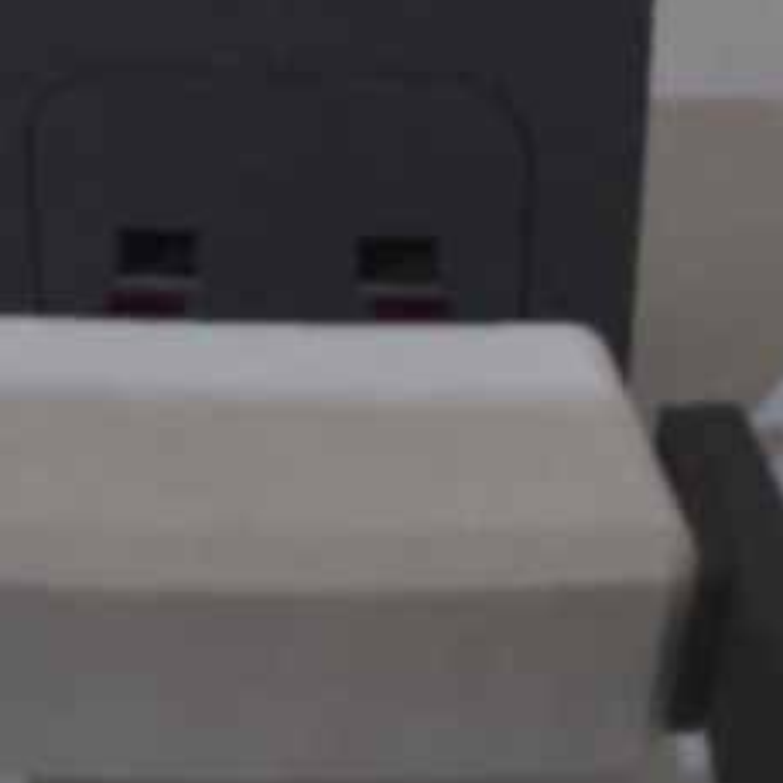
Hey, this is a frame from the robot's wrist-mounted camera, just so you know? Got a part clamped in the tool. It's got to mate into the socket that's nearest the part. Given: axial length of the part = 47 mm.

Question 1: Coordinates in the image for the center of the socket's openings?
[277, 261]
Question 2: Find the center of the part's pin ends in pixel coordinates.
[278, 314]
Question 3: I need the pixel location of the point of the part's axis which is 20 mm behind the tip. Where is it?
[284, 442]
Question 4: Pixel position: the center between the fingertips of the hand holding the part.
[301, 468]
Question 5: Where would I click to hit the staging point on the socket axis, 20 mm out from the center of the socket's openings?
[253, 370]
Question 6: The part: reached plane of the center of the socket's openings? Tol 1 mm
no
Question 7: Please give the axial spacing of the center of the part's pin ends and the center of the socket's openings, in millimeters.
10.4
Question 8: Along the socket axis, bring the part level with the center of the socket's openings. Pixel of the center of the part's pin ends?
[289, 261]
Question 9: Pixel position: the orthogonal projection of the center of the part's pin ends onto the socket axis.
[265, 314]
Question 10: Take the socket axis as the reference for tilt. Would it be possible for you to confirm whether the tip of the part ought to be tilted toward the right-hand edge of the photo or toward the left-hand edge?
It ought to be tilted toward the right-hand edge.
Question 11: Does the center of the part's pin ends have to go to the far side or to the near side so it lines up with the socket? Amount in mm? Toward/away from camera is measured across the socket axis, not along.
0.3 mm to the far side
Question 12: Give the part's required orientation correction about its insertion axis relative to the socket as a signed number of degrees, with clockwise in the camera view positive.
-2°
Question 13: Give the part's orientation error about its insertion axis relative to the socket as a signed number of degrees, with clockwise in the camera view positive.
2°
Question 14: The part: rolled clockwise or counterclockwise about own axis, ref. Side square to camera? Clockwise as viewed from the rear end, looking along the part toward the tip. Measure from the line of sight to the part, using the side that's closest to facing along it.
clockwise
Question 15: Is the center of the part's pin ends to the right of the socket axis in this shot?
yes
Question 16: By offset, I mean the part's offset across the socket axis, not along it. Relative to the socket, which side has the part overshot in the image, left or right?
Right
